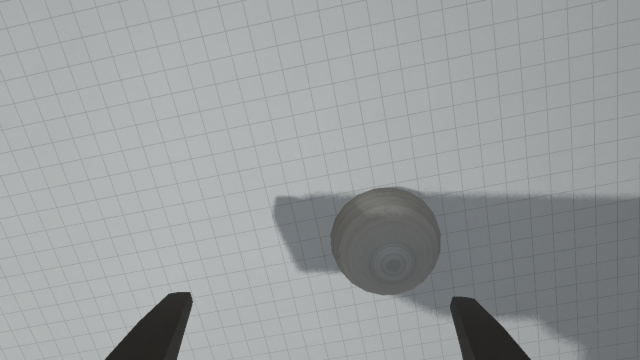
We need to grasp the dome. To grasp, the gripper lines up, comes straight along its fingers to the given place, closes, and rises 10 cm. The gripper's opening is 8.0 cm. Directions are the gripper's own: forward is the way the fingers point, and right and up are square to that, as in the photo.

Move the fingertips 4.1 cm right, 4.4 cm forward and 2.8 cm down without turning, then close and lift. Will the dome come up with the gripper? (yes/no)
yes
